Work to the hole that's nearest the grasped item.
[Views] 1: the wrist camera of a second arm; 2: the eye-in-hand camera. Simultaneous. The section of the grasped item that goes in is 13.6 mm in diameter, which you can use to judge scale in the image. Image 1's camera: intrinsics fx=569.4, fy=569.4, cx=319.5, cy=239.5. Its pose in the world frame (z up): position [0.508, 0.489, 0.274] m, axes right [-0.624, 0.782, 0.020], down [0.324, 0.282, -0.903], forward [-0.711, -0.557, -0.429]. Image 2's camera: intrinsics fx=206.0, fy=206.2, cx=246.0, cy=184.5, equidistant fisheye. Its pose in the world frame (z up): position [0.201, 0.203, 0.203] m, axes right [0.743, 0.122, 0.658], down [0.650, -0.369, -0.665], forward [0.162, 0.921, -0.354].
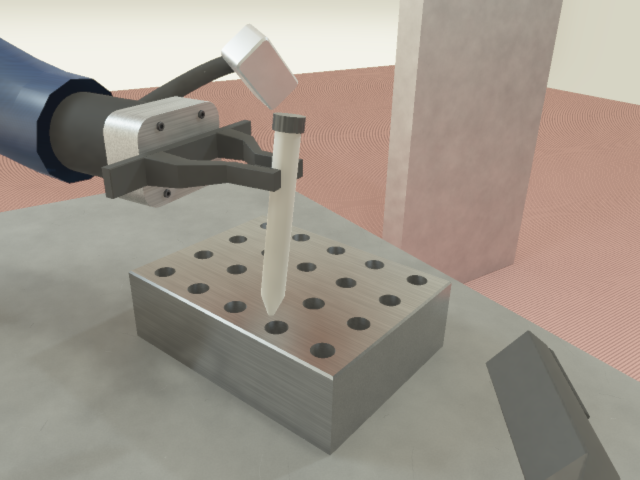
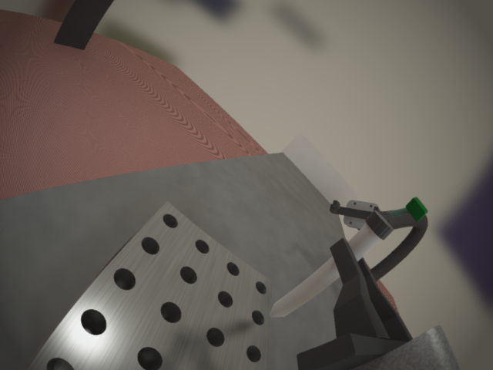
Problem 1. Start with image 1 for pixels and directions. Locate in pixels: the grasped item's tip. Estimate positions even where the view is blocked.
(270, 314)
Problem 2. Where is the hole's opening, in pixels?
(276, 327)
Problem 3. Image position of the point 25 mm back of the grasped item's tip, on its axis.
(274, 273)
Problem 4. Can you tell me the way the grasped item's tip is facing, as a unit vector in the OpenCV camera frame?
[-0.11, 0.95, 0.30]
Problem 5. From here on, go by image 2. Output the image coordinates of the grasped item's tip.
(270, 315)
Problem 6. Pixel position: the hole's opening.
(258, 317)
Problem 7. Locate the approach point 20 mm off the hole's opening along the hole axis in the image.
(275, 309)
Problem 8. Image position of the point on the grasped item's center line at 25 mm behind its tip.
(291, 301)
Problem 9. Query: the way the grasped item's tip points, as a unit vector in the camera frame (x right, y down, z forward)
[-0.53, 0.76, 0.39]
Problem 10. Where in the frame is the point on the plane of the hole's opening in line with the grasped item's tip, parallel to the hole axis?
(261, 319)
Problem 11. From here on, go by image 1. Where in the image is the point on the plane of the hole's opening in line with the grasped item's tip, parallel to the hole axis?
(271, 330)
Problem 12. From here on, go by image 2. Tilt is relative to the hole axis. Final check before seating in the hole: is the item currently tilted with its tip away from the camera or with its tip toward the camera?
It is tilted with its tip 7° away from the camera.
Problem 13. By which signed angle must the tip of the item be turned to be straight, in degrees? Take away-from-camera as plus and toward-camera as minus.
-7°
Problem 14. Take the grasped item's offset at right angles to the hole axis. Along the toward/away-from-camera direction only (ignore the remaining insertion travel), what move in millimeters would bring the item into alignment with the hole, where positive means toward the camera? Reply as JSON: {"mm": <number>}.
{"mm": 2.7}
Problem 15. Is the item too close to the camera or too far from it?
Too far
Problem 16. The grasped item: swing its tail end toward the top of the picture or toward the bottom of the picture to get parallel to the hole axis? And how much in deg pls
6 degrees down
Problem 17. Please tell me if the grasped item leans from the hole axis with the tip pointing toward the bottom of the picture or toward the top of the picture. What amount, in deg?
6 degrees down
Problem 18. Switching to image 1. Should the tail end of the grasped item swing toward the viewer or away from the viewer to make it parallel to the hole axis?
Toward
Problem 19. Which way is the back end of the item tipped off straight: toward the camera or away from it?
The back end is tipped away from the camera.
